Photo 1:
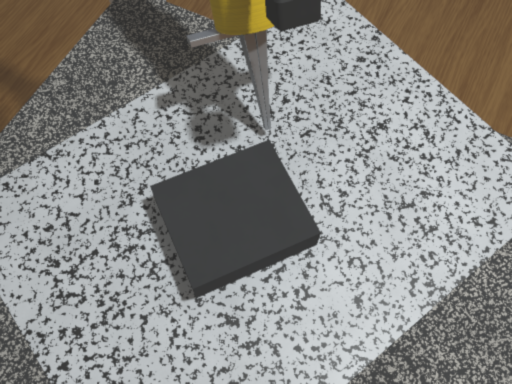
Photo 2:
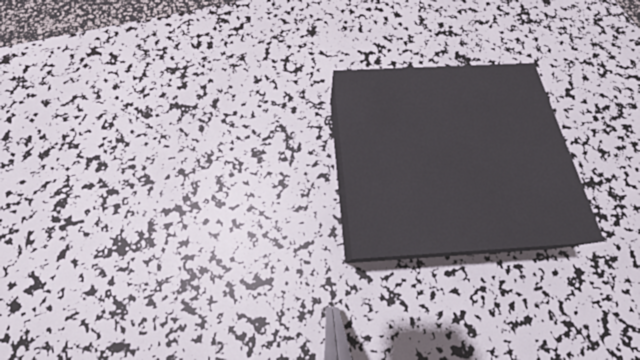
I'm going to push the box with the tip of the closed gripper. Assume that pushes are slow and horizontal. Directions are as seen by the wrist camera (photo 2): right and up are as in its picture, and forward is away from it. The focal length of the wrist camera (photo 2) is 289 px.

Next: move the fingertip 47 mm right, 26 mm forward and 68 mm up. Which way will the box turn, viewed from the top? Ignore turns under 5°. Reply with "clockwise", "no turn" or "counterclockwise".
clockwise

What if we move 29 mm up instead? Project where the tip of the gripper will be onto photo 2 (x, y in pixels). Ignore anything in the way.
[332, 250]
